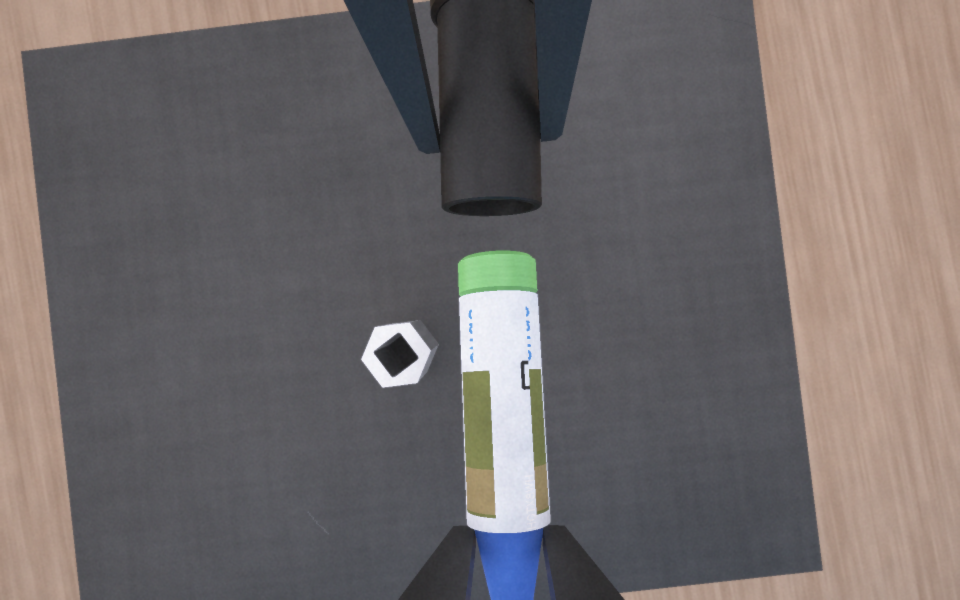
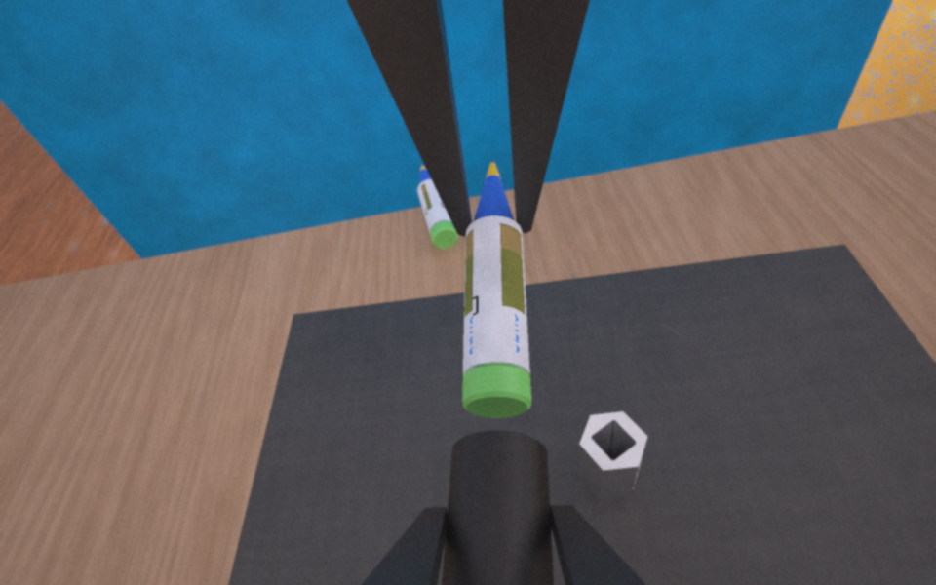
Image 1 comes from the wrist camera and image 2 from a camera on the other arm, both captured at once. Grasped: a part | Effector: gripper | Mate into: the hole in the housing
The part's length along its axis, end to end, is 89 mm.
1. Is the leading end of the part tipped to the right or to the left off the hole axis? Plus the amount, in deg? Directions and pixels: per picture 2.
Right, 2°
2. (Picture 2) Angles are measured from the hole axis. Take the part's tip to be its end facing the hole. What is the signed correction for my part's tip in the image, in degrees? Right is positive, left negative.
-2°
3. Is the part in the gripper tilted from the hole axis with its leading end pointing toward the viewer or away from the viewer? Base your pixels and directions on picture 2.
Away
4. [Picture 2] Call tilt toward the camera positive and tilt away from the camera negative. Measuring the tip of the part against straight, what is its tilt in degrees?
-8°
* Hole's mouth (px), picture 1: [491, 208]
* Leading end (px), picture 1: [496, 259]
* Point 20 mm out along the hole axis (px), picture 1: [493, 295]
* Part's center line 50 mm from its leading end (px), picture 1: [506, 485]
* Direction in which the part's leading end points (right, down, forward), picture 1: [-0.04, -0.99, 0.15]
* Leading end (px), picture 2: [496, 407]
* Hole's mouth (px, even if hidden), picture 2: [499, 451]
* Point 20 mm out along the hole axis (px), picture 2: [500, 379]
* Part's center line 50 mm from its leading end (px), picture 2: [494, 252]
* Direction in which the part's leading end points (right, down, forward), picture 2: [-0.01, 0.84, -0.54]
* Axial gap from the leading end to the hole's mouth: 12 mm
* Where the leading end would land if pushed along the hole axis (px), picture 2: [496, 451]
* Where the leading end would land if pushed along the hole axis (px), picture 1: [495, 208]
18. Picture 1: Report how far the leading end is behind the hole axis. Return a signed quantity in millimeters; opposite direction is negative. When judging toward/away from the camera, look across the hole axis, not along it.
0
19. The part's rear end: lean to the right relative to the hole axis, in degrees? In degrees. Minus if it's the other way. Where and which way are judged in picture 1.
1
